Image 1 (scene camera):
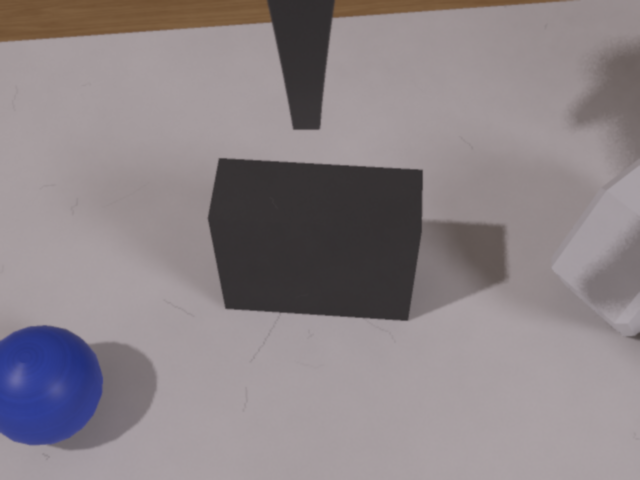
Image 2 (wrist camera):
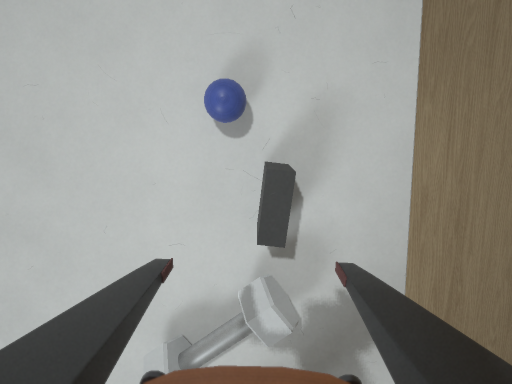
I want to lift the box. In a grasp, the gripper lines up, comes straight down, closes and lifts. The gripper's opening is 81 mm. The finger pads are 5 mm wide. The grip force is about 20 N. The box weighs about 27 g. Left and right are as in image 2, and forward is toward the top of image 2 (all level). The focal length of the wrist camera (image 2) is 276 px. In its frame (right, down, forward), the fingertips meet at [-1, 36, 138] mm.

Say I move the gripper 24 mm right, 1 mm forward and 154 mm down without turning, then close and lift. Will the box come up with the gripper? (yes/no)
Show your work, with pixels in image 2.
Open fingertips: [239, 193] and [317, 195]
Their height above the table: 14 mm
Way in: clear.
The fingers overlap it by 46 mm from their tips.
Width at the pads: 25 mm
Once gripped, the pads press on it about 5° from head-on.
Weight: about 27 g
Center of mass: [274, 201], 4 mm horizontally from the middle of where it's gripped
The pads can hold that.
Answer: yes

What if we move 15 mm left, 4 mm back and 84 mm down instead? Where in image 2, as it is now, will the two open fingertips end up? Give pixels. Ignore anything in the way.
[186, 218] and [287, 221]

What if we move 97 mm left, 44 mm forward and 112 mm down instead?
[95, 156] and [189, 158]

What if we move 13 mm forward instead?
[171, 238] and [337, 242]

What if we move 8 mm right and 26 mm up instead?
[174, 292] and [374, 297]

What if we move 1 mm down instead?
[174, 261] and [334, 264]

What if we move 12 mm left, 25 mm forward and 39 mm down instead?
[169, 196] and [300, 199]

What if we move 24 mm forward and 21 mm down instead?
[181, 205] and [327, 208]
